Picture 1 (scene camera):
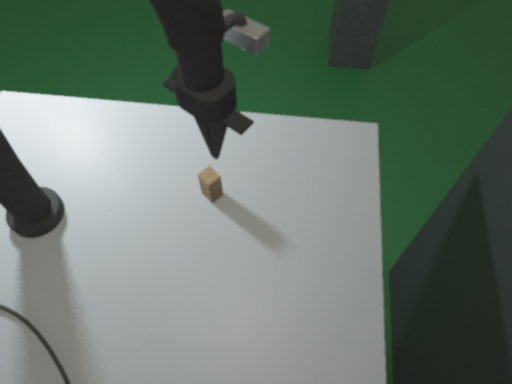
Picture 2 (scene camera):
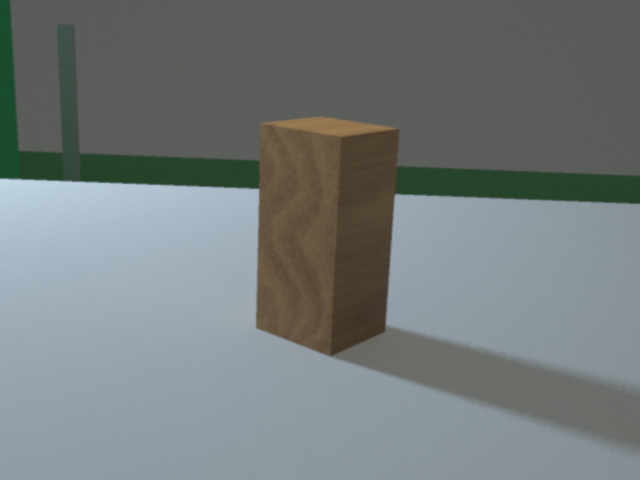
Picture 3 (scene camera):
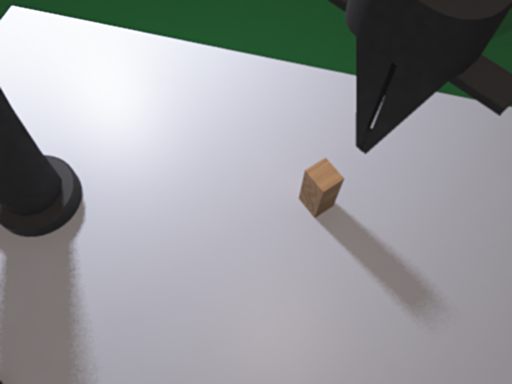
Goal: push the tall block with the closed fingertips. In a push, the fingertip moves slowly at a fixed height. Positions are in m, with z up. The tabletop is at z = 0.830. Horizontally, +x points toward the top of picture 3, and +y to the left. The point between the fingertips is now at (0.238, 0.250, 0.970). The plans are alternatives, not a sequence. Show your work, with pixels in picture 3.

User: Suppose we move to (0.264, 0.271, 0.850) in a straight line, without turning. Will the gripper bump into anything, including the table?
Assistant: Path of the gripper's tip: (362, 149) to (312, 190)
Height above the table: 0.140 m to 0.020 m
After 0.083 m, a finger hits the tall block at (329, 178).
Answer: Yes

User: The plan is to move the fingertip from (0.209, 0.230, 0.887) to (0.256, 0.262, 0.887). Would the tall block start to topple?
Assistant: Center of mass: (319, 189)
Path: (366, 225) to (327, 181)
The push is 0.057 m up, and the edge of the base is 0.014 m past the center of mass.
Tipping takes table friction over about 0.2, and most tables have more.
Answer: Yes.

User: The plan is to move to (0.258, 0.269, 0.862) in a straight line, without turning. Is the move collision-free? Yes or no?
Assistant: Path of the gripper's tip: (362, 149) to (317, 190)
Height above the table: 0.140 m to 0.032 m
After 0.083 m, a finger hits the tall block at (329, 181).
Answer: No

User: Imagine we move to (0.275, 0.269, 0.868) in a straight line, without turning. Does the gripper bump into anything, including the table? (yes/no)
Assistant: Path of the gripper's tip: (362, 149) to (316, 173)
Height above the table: 0.140 m to 0.038 m
After 0.087 m, a finger hits the tall block at (327, 168).
Answer: yes
